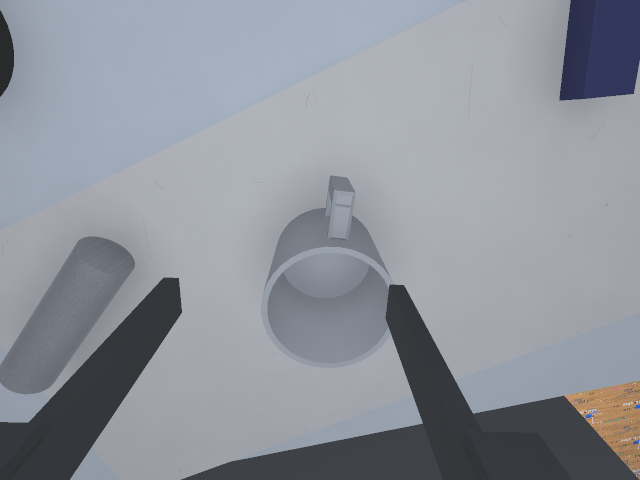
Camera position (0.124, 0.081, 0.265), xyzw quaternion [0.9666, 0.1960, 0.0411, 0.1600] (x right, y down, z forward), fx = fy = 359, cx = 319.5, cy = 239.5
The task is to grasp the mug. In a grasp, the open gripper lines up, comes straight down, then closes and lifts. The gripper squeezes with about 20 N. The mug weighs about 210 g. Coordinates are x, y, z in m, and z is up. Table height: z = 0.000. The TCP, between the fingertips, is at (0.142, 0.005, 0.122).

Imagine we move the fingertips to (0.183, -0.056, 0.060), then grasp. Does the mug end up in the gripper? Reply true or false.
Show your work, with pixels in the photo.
Open fingertips: (247, 348) and (382, 351)
Their height above the table: 0.060 m
Way in: clear.
The fingers overlap it by 0.026 m from their tips.
They only catch its edge, so the first finger pushes it aside.
Answer: false

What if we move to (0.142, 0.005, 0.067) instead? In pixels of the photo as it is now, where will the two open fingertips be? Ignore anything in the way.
(213, 251) and (369, 256)

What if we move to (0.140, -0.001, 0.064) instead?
(208, 256) and (361, 261)

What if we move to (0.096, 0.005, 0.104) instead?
(99, 243) and (294, 250)

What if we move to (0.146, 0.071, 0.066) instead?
(258, 147) and (427, 154)

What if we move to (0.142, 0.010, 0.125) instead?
(181, 289) and (393, 295)

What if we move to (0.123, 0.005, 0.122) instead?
(138, 279) and (348, 285)

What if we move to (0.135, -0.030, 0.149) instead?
(116, 393) and (345, 398)

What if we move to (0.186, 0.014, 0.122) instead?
(281, 312) and (480, 317)
